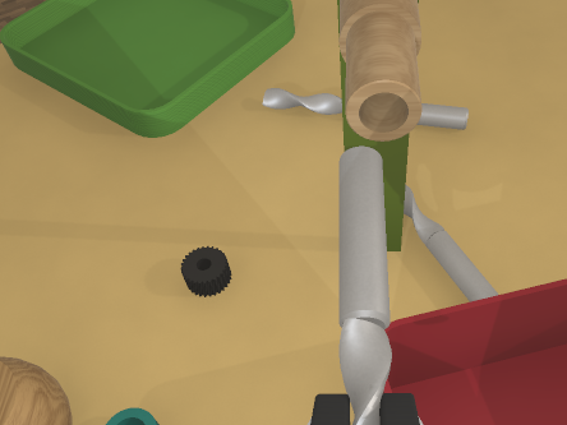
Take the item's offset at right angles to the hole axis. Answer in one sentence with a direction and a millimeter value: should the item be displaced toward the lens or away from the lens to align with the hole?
It should be displaced 15.0 mm toward the lens.
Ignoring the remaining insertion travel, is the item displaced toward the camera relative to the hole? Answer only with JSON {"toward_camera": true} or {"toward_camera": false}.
{"toward_camera": false}
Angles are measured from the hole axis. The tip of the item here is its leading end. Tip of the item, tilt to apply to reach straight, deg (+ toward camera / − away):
-2°
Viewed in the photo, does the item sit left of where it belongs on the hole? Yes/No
Yes
